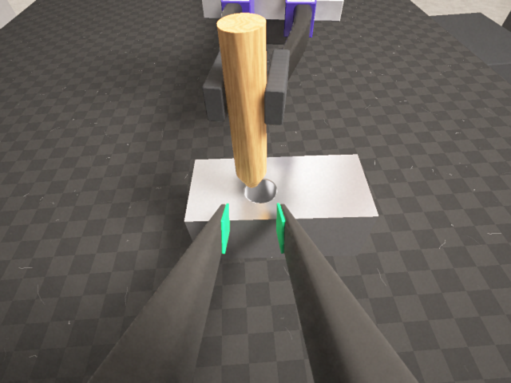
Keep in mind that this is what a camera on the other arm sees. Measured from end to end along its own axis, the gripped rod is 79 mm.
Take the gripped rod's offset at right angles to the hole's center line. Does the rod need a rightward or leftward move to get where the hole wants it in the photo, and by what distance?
Rightward, 5 mm

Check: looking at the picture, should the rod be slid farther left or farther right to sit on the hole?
Farther right
